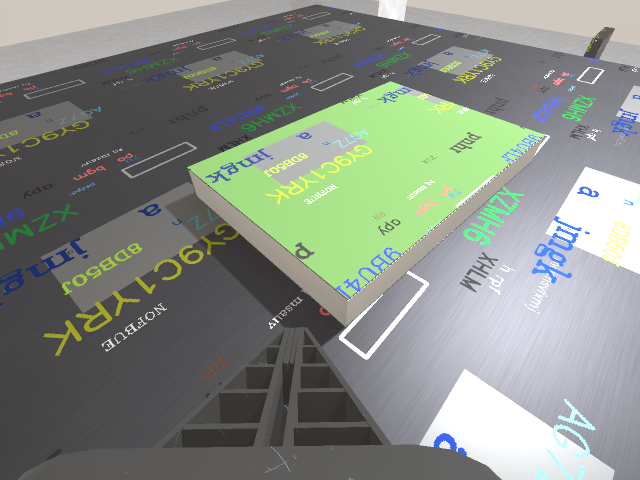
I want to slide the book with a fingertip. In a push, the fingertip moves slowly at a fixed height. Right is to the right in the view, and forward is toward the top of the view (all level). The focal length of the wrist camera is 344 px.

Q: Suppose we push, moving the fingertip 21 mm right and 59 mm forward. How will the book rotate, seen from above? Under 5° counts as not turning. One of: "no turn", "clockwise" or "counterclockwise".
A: no turn

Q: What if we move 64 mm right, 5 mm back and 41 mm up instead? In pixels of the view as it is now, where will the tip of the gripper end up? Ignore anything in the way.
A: [476, 298]
